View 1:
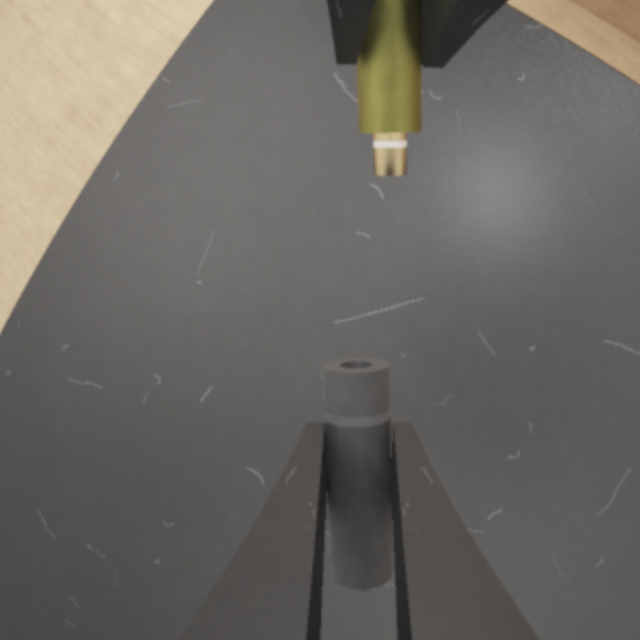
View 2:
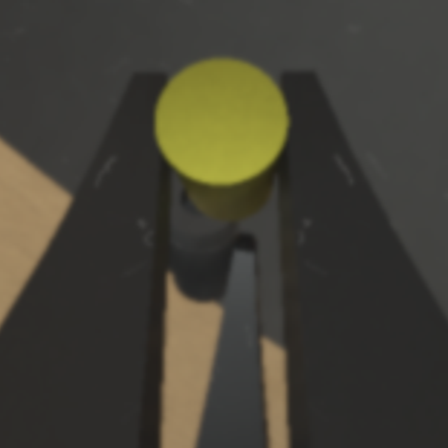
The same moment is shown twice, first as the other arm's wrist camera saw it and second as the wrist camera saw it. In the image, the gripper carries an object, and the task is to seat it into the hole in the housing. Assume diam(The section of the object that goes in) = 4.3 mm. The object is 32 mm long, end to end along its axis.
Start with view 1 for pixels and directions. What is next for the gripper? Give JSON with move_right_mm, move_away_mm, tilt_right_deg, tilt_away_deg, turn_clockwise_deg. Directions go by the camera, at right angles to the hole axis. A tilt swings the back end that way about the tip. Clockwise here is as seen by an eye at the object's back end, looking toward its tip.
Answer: {"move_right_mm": -5.4, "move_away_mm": 7.3, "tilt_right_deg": -1, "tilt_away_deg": 11, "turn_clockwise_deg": 0}
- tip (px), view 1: [390, 174]
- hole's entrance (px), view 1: [356, 364]
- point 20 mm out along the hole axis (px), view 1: [352, 226]
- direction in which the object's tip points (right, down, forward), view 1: [0.02, 0.99, 0.12]
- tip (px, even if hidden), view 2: [231, 188]
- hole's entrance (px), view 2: [199, 198]
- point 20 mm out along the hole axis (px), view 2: [195, 137]
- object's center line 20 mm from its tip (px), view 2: [225, 151]
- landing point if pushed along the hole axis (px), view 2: [230, 261]
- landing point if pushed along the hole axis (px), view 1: [395, 376]
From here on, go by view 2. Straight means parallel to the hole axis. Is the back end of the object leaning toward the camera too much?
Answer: Yes
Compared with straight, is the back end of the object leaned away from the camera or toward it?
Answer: Toward the camera
